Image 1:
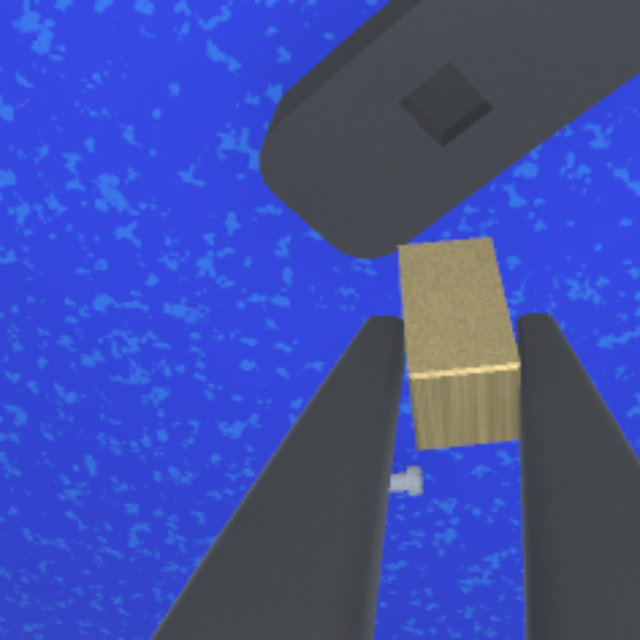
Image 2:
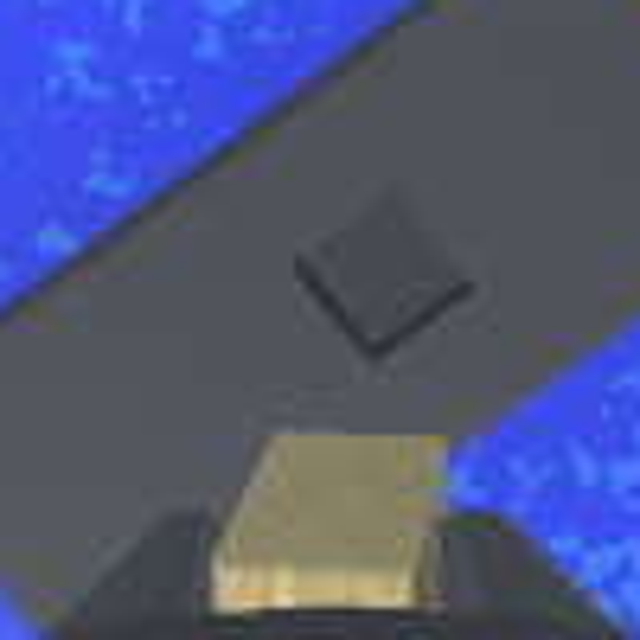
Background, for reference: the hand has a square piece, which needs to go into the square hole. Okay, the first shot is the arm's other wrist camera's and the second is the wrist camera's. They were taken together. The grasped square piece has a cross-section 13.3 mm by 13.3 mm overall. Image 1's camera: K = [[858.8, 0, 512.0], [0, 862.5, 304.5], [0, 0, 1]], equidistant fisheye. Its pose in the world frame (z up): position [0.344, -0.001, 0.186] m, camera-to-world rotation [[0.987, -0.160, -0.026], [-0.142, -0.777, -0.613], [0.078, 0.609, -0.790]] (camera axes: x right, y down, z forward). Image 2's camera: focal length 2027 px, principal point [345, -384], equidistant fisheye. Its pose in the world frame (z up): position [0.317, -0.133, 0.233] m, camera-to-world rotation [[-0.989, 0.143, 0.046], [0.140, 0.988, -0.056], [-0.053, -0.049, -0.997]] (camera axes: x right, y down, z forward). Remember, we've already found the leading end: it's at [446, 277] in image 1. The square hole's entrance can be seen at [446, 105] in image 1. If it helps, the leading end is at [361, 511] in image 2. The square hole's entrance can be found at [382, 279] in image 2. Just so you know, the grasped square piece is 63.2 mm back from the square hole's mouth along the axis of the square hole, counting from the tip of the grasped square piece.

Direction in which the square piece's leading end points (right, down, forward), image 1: [-0.15, -0.62, 0.77]
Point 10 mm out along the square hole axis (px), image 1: [446, 126]
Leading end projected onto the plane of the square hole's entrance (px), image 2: [388, 289]
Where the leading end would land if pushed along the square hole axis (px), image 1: [442, 100]

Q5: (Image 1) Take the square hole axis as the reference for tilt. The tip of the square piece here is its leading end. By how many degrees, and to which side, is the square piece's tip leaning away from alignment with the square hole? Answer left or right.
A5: 4.1 degrees, left
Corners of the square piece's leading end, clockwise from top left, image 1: [401, 245], [487, 238], [489, 306], [407, 313]
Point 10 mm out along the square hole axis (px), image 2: [379, 305]
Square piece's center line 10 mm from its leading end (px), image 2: [345, 559]

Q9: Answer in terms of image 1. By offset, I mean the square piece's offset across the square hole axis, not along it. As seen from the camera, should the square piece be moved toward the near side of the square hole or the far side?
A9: far

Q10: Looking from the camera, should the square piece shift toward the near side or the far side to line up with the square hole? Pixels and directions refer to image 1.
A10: Far side
